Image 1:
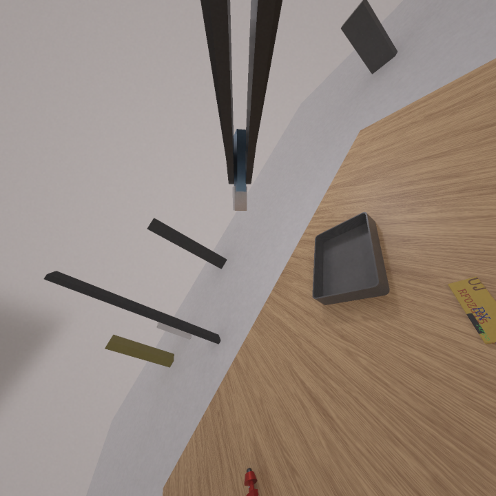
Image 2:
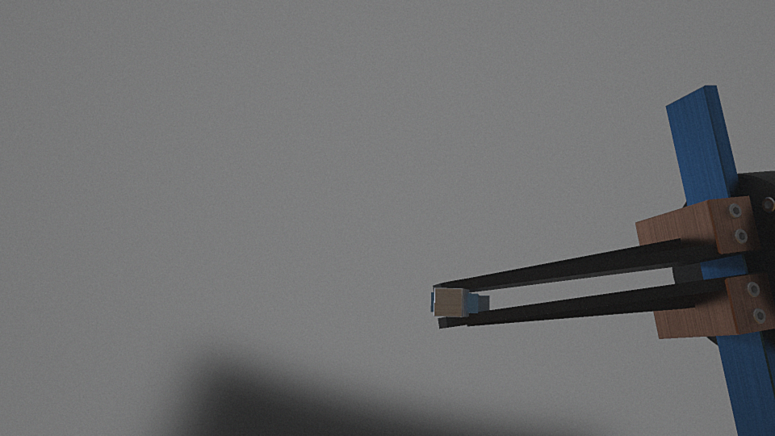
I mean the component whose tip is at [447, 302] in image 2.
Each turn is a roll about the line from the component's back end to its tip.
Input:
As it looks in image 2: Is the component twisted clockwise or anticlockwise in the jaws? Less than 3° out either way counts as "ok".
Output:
clockwise
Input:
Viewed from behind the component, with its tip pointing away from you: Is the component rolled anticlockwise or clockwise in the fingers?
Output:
anticlockwise
